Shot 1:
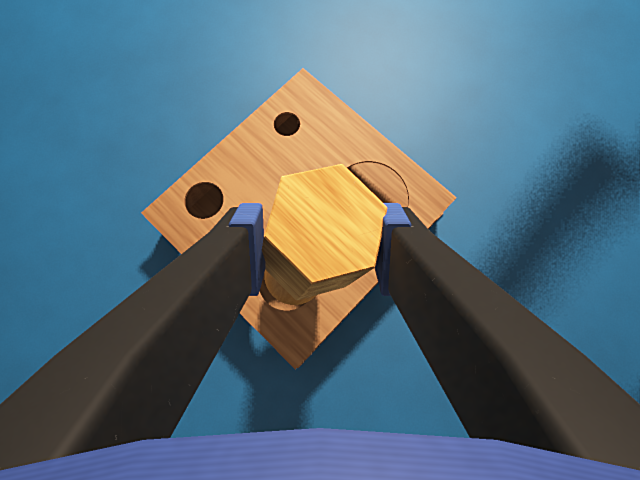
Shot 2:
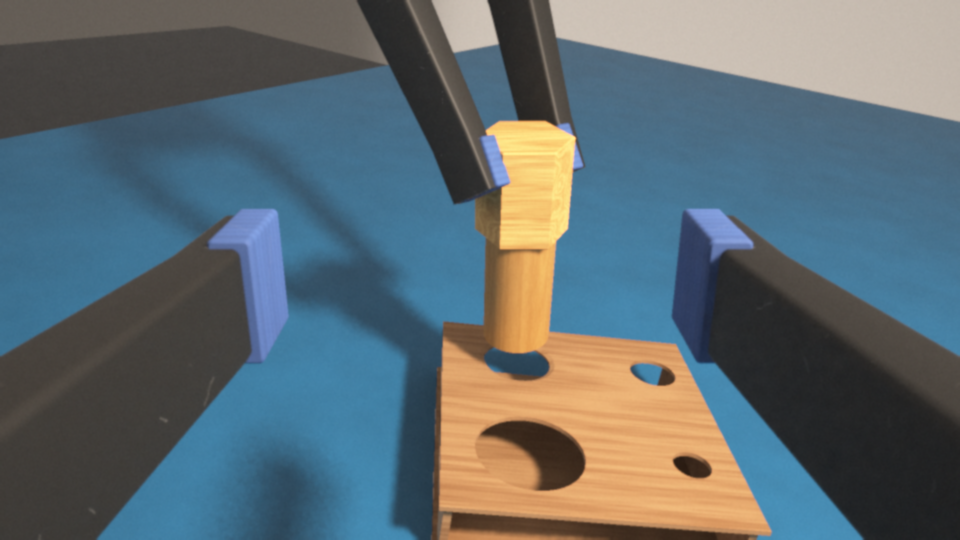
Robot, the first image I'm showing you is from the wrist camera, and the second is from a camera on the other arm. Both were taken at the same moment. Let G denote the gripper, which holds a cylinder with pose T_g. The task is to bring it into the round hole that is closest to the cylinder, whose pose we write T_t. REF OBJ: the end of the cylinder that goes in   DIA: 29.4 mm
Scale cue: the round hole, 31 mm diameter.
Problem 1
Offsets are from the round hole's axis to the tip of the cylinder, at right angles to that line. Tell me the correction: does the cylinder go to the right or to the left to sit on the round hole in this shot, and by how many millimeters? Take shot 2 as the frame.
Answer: To the right, 3 millimeters
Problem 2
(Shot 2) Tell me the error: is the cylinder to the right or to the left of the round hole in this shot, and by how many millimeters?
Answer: To the left, 3 millimeters
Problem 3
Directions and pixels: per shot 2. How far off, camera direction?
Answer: 4 mm too close to the camera.
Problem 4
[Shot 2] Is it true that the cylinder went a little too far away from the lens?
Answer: No
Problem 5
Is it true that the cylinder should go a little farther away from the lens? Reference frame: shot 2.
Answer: Yes
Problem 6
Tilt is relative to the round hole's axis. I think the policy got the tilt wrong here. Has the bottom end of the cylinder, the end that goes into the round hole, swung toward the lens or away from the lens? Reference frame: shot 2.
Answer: away
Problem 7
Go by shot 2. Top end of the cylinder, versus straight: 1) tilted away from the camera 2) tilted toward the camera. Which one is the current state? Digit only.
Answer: 2
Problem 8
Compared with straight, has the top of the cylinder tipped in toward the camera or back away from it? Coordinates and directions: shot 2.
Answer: It has tipped 7.1 degrees in toward the camera.
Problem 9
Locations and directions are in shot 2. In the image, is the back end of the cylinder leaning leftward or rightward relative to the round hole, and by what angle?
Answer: Leftward, 5.8°
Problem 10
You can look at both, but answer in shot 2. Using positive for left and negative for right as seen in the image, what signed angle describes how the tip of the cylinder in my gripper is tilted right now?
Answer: -5.8°
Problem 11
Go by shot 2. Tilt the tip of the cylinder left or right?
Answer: Left
